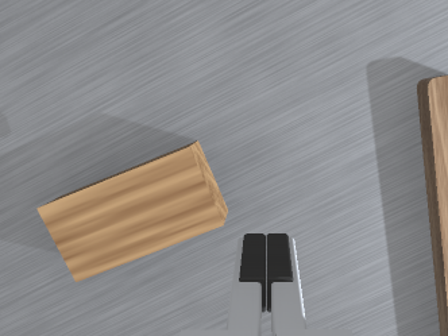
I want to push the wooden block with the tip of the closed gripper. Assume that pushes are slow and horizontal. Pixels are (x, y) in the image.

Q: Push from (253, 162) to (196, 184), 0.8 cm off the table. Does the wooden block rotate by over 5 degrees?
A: No.
